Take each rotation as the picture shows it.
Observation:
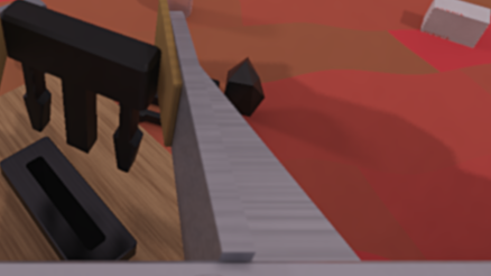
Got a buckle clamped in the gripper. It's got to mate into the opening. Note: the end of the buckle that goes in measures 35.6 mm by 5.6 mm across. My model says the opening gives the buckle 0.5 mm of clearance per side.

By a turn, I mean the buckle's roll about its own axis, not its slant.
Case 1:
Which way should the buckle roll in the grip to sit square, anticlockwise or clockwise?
Anticlockwise
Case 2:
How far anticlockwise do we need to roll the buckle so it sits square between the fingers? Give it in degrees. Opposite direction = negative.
+28
